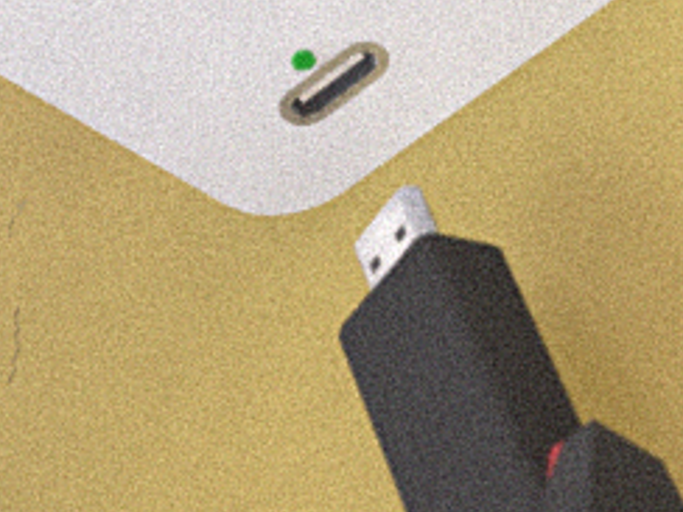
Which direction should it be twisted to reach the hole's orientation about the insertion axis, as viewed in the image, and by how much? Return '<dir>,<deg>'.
clockwise,21
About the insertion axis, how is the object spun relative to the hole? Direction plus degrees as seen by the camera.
CCW 21°
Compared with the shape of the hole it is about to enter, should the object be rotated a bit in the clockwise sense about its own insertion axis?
Yes
